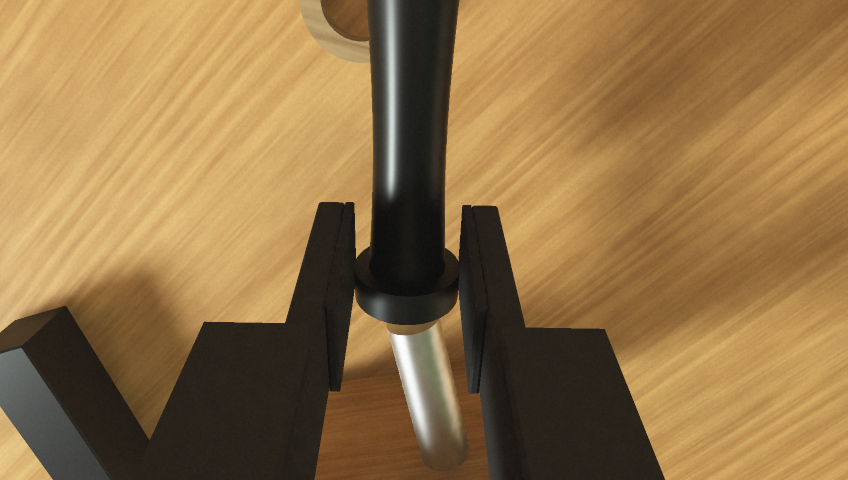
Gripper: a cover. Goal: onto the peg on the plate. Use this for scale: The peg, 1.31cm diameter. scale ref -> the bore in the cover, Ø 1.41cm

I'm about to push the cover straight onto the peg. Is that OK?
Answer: No. Tilt the cover's rear end 12° left and 9° to the far side, pivoting on its leading end. Then guide it straight on.
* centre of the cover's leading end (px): (406, 293)
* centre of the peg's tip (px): (412, 320)
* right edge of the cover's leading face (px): (456, 289)
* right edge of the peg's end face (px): (438, 313)
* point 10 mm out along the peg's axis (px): (403, 284)
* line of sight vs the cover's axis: 54°
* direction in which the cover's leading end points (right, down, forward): [-0.03, 0.86, 0.52]
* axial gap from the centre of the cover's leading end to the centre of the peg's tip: 7 mm
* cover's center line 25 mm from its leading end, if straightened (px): (382, 196)
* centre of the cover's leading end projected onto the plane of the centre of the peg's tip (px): (413, 320)
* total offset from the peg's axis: 0 mm
